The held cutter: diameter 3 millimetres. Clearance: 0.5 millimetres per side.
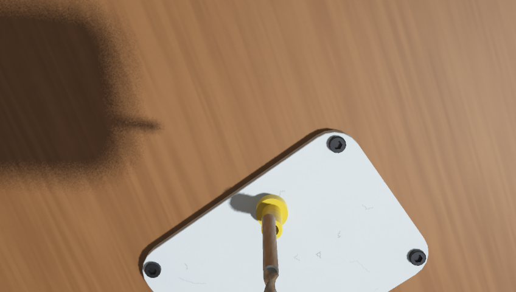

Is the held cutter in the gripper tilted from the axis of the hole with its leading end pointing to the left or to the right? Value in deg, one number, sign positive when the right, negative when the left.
-1

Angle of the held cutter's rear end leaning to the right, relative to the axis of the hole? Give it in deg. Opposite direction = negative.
1

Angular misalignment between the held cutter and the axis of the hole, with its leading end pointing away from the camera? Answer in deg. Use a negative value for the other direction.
-4

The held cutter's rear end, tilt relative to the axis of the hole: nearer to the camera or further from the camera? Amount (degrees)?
Further, 4°

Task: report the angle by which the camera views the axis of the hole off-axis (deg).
22°

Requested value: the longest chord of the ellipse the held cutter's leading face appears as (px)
13 px

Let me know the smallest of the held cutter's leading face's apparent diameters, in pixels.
12 px

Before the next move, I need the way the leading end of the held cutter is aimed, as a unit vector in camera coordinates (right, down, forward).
[0.00, -0.31, 0.95]

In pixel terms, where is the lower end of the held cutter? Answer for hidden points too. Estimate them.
(268, 219)

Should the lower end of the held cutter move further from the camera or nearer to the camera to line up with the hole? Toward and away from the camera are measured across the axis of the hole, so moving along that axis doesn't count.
Further

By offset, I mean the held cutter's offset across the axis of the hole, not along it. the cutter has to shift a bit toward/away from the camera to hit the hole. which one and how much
away, 18.1 mm

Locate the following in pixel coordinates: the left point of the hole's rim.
(265, 230)

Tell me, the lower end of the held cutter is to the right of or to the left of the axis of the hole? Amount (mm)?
Left, 0.9 mm

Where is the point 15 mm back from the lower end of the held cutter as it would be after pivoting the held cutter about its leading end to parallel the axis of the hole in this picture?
(268, 245)

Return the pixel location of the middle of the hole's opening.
(272, 230)

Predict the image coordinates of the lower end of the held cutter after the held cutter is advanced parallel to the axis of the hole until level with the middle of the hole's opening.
(269, 173)

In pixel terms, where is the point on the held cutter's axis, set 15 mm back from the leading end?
(270, 249)
